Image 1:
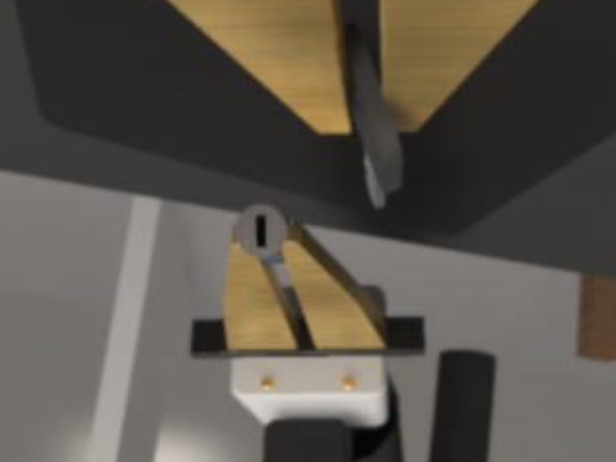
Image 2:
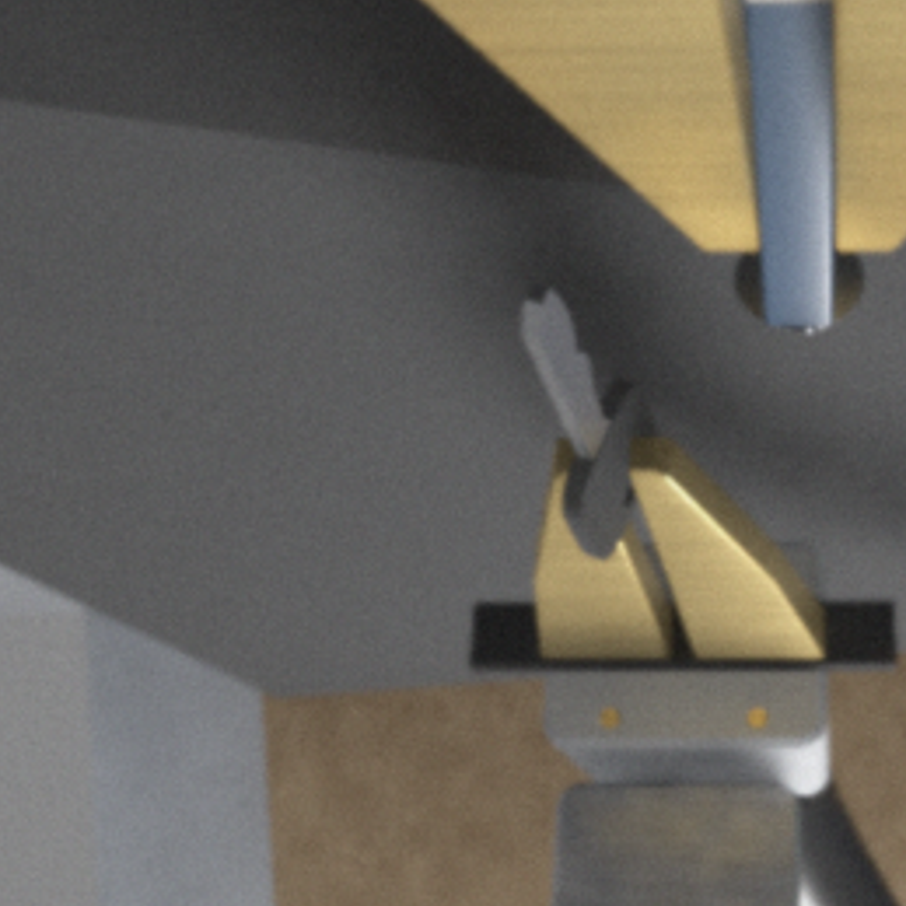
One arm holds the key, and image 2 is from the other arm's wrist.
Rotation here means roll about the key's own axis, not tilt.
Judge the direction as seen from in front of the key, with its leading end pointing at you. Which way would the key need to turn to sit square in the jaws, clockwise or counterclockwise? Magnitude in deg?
counterclockwise, 20°
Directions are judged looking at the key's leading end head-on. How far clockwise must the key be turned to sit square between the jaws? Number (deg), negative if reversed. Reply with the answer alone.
-20
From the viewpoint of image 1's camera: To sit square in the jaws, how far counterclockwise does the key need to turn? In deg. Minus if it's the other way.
-20
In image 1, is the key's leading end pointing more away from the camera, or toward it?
away
